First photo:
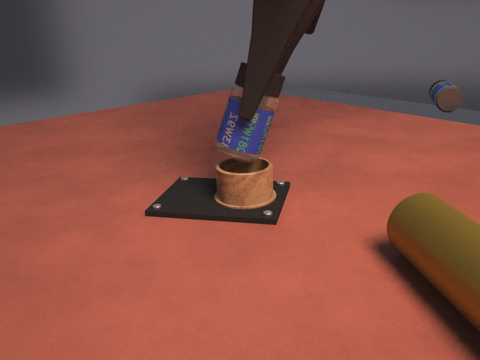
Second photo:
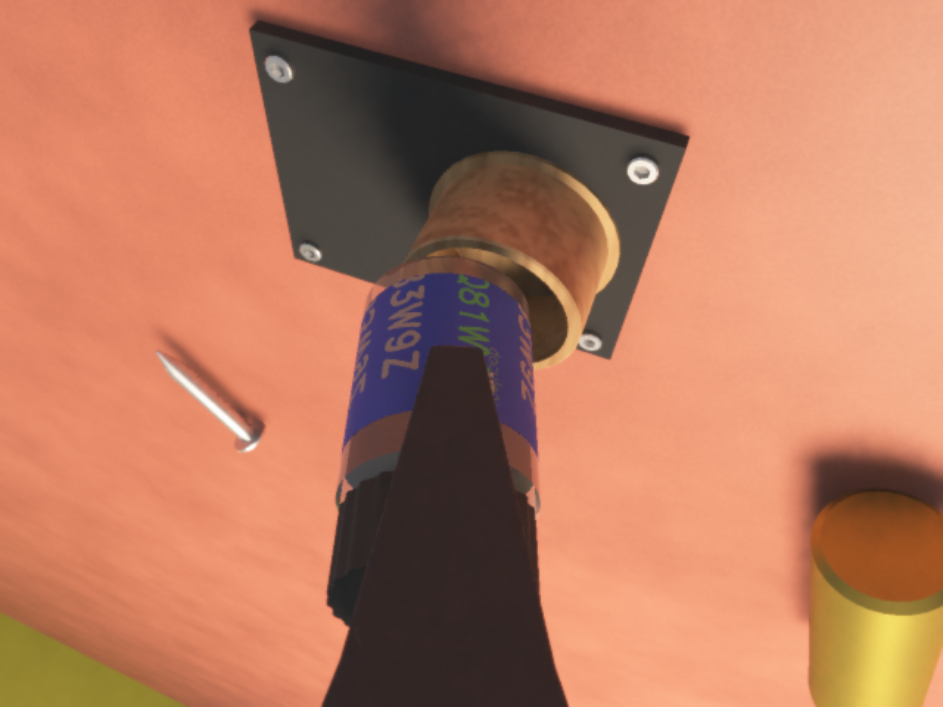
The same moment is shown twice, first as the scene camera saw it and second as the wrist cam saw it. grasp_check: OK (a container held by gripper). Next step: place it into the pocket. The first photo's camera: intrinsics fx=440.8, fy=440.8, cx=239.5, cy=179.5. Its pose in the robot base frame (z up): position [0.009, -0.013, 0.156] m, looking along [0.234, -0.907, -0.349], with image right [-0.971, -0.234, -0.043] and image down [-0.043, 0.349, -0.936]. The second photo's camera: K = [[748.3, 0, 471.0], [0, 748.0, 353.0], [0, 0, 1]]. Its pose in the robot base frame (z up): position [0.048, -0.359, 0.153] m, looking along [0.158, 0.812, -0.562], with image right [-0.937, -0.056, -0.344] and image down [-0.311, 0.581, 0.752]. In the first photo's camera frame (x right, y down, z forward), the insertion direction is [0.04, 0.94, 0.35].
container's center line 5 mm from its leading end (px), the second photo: [446, 332]
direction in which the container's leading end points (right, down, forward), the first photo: [-0.30, 0.90, 0.30]
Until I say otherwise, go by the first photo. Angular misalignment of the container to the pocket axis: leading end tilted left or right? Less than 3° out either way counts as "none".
left
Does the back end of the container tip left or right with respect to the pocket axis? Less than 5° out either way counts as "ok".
right
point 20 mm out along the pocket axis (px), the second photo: [446, 399]
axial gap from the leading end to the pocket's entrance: 5 mm
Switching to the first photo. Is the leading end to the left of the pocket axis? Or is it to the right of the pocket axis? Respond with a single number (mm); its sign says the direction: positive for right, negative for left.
-5
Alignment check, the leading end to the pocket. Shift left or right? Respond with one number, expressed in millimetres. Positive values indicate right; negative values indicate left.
5
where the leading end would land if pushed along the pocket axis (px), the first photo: [236, 162]
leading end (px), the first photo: [235, 154]
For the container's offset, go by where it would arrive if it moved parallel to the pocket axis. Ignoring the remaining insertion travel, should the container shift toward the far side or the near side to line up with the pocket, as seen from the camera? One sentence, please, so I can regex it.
It should shift toward the near side.
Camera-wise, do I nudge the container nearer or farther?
nearer
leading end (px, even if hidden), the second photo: [447, 311]
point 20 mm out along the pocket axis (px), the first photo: [242, 132]
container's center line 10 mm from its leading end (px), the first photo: [240, 139]
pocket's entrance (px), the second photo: [487, 310]
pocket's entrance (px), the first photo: [243, 164]
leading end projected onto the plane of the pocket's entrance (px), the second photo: [458, 289]
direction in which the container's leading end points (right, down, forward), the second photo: [0.01, -0.74, 0.67]
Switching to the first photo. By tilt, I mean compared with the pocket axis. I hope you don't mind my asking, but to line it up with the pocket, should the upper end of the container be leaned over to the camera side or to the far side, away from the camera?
Camera side
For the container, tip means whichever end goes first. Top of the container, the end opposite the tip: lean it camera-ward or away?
Camera-ward
